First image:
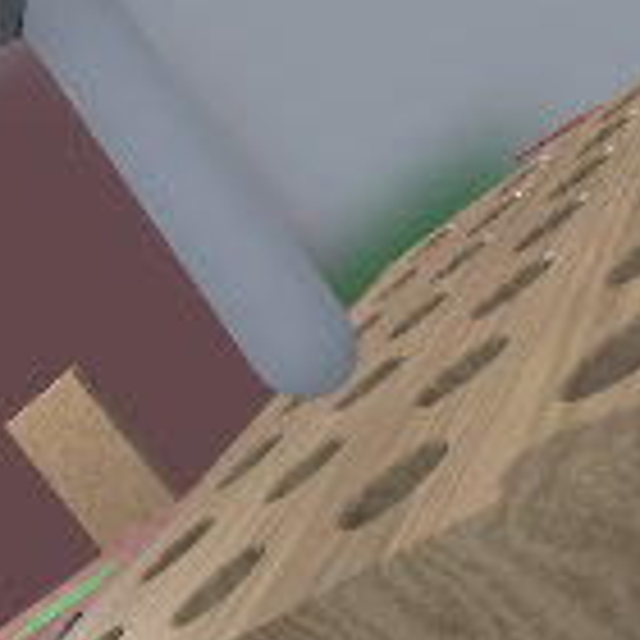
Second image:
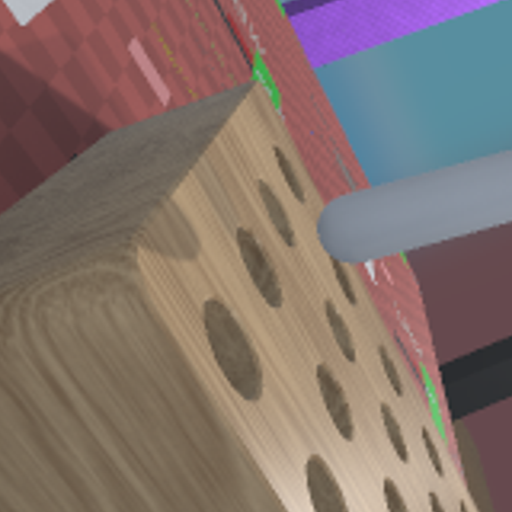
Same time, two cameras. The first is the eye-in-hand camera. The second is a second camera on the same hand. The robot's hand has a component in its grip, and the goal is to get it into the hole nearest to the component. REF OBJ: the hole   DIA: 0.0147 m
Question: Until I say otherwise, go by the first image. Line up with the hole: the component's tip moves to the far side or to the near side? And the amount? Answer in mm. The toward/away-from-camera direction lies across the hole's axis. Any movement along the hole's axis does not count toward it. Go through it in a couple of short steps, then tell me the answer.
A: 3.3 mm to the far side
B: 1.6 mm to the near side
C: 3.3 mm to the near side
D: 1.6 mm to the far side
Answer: The first image: tip at [335, 390], hole at [392, 483]
The second image: tip at [320, 238], hole at [260, 265]
Let g be the gap along the axis, d the offset away from the first image's camera, and s the offset to the right in the first image
s ≈ 1.9 mm
In the first image it looks 10.5 mm out along the axis: 0.98 g + 0.21 d = 10.5
In the second image it looks -0.6 mm across the axis (down is positive): 0.63 d + 0.77 s = -0.6
Solving: g = 11.4 mm, d = -3.3 mm
Answer: A
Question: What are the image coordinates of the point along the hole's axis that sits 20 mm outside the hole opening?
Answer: [266, 337]
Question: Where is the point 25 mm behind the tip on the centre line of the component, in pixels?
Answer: [200, 198]
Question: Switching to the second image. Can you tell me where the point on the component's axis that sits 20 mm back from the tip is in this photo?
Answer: [438, 205]
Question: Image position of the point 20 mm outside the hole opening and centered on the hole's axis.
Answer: [373, 221]
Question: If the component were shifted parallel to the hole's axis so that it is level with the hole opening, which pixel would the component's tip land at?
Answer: [252, 264]
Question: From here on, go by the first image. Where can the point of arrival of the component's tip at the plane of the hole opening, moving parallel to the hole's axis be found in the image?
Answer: [411, 478]
